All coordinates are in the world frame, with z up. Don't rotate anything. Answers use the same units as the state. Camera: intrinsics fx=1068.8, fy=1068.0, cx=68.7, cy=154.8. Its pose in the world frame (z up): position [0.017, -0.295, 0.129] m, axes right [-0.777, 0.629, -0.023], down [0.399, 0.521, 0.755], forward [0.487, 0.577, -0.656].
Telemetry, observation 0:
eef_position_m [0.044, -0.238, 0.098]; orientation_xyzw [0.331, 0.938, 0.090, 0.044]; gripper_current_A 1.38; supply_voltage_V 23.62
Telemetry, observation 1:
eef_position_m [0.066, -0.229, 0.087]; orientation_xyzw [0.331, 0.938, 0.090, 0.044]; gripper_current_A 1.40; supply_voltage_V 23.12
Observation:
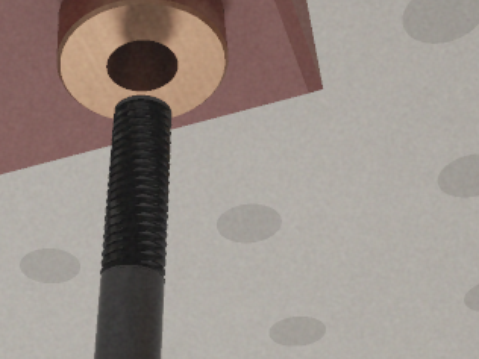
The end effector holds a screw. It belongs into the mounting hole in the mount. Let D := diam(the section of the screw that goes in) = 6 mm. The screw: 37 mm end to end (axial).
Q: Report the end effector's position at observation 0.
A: [0.044, -0.238, 0.098]

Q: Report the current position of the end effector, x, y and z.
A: [0.066, -0.229, 0.087]

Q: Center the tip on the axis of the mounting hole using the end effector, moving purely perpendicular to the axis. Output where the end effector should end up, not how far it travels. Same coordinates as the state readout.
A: [0.067, -0.228, 0.087]

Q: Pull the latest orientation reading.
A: [0.331, 0.938, 0.090, 0.044]
